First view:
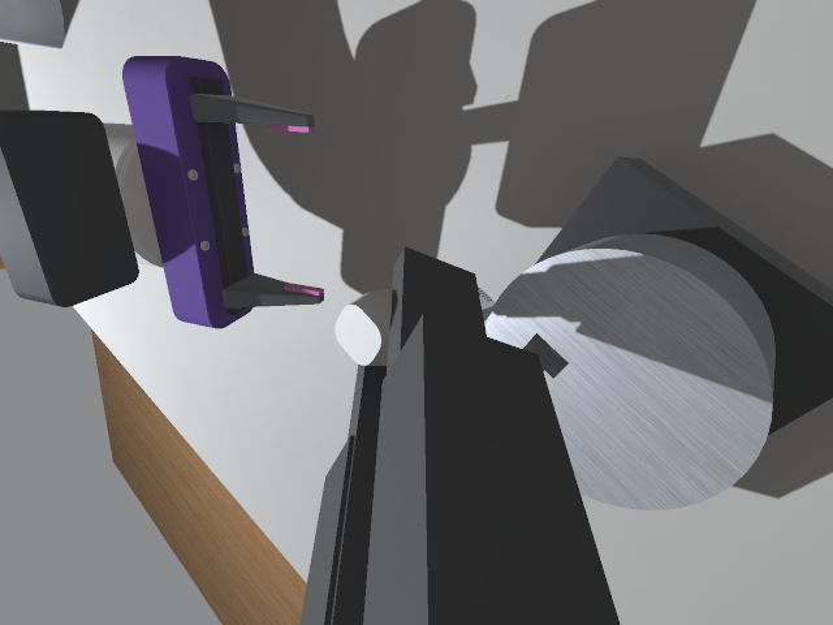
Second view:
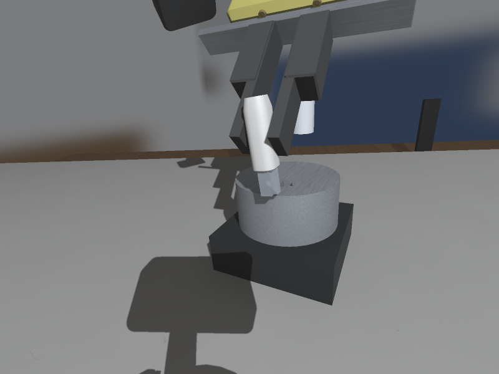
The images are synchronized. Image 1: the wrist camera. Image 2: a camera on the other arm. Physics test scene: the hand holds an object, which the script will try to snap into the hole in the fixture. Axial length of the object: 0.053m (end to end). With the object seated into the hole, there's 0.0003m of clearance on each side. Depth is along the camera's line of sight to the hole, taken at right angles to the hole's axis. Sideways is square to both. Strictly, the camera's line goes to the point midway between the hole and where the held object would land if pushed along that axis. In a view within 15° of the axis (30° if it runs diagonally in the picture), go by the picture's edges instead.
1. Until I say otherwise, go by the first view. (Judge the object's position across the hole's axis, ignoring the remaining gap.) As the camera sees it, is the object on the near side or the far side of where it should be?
the far side

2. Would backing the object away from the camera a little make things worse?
Yes

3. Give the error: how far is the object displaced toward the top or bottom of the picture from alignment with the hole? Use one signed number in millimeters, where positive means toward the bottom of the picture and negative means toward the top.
-24.0 mm

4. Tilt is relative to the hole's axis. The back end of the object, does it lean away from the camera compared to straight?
No

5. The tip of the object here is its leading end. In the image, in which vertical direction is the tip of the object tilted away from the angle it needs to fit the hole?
Down
